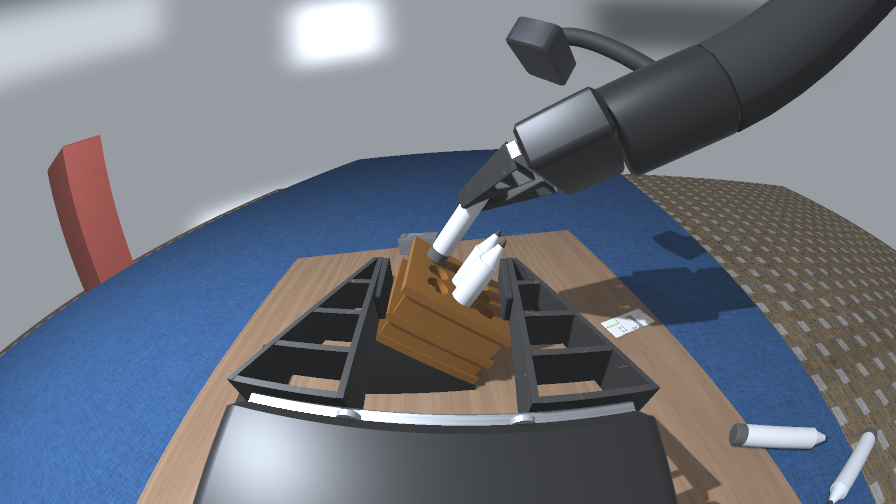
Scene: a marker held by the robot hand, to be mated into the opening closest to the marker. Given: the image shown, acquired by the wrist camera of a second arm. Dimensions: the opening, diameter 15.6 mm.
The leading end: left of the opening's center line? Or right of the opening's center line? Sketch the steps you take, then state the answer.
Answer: Leading end at (435,259), opening at (439,260)
Gap along the axis ≈ 0.7 mm
Pushed straight in, it lands at (434,260)
Its miss has a component of 3.9 px left
Scale that way ≈ 1.35 px/mm
Offset = 3.9 / 1.35 = 2.9 mm
Answer: left
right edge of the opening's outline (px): (447,266)
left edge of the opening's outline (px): (430,254)
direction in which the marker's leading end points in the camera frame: [-0.53, 0.78, 0.34]
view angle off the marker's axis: 68°
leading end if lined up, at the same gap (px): (439,260)
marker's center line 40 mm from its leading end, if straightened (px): (464,215)
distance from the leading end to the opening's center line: 4.9 mm
